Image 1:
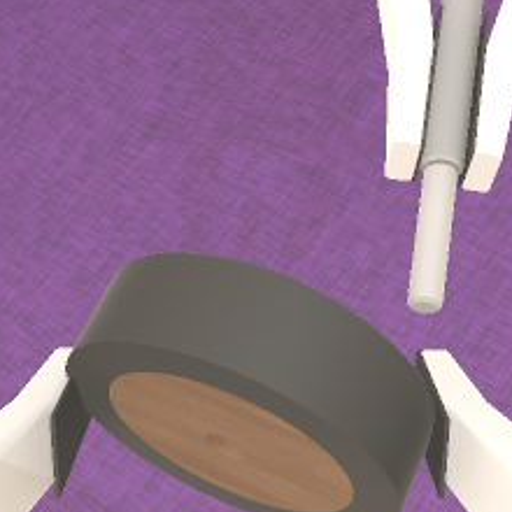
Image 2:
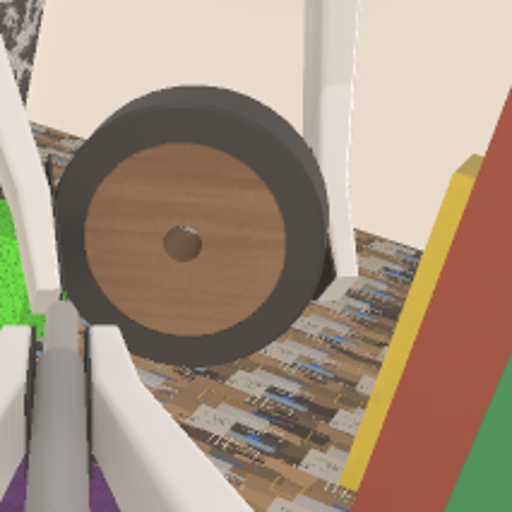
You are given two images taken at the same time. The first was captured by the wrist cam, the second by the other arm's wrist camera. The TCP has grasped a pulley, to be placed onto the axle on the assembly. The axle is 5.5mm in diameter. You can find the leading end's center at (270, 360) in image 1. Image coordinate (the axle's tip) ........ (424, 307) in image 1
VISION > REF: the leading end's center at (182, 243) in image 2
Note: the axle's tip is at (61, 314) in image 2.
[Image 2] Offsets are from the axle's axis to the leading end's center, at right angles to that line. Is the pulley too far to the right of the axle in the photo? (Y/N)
Y
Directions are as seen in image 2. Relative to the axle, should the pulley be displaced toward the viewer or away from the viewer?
Away from the viewer
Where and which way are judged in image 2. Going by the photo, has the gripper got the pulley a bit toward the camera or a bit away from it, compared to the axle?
A bit toward the camera, 4.4 mm.
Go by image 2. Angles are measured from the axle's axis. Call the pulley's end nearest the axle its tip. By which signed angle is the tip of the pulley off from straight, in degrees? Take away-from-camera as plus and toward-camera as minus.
+3°
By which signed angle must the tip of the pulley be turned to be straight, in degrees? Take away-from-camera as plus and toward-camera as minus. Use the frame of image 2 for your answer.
-3°
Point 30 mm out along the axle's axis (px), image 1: (401, 490)
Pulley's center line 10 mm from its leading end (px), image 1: (243, 417)
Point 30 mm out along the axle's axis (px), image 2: (62, 266)
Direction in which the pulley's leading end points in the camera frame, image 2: [-0.25, 0.44, -0.86]
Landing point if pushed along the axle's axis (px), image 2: (191, 267)
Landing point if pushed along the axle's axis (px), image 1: (287, 263)
